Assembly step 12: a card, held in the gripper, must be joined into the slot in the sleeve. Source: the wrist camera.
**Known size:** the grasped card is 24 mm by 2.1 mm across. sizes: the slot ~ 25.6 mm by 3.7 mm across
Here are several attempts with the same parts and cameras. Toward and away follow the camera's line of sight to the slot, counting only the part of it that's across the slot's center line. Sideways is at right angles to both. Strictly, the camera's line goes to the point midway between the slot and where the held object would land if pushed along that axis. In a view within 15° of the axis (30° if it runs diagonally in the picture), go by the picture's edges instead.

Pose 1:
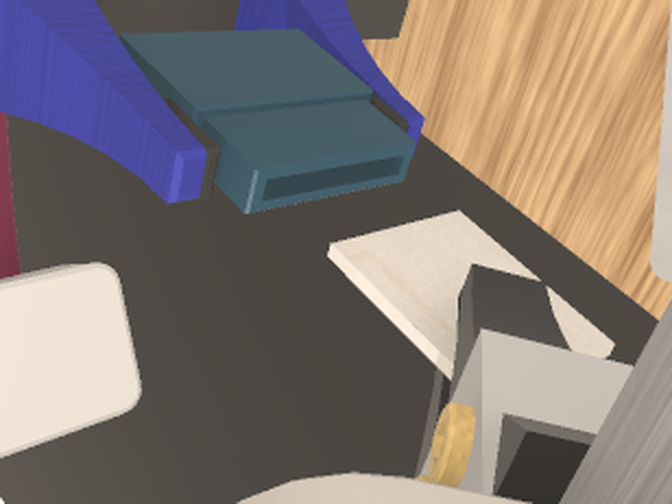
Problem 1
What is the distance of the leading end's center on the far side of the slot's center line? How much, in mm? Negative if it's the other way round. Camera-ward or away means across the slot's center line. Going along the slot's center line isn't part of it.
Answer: 0.0

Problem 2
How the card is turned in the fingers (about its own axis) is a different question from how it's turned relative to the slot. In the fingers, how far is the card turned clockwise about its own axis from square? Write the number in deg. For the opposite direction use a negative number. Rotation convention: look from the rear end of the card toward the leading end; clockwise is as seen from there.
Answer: 0

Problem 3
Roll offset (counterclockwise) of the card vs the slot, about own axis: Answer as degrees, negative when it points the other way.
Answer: 0

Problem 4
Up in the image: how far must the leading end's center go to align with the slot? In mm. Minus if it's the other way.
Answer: 0.0
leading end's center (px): (396, 230)

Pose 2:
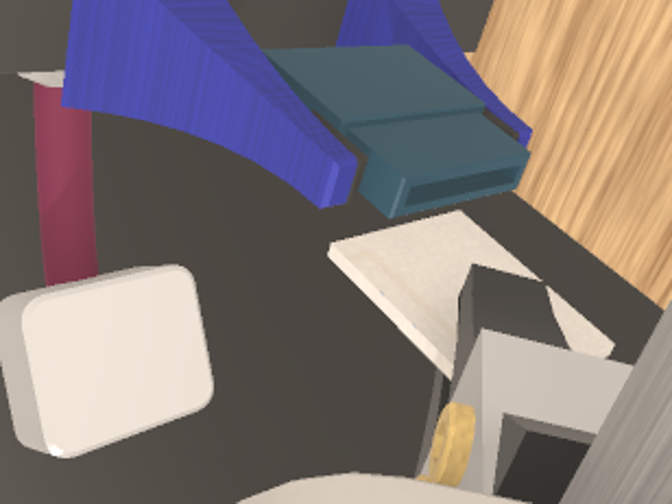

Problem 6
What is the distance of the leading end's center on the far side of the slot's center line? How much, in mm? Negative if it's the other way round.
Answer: -14.6

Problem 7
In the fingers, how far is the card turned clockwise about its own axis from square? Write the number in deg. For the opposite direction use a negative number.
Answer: 0

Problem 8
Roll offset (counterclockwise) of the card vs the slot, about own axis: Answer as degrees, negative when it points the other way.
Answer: 1

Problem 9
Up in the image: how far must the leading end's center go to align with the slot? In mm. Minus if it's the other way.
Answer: 11.9
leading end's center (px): (397, 230)
